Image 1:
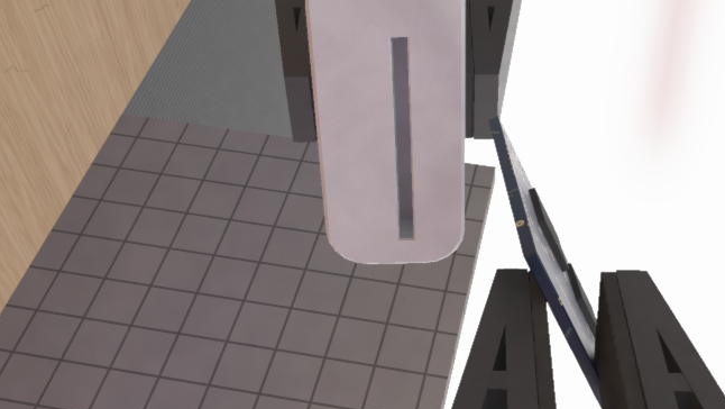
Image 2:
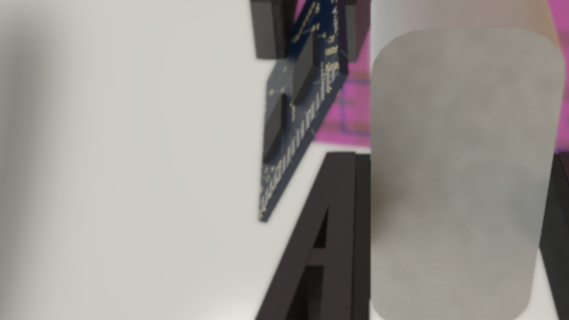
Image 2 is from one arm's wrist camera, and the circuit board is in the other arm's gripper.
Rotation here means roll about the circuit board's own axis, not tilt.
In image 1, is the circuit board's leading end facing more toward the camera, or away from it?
Away
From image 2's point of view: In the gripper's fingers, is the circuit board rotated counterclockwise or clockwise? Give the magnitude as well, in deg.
Clockwise, 24°
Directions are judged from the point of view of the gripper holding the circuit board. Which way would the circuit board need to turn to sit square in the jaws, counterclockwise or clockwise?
Clockwise
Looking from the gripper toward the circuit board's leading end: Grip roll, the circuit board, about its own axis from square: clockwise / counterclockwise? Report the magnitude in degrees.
Counterclockwise, 24°
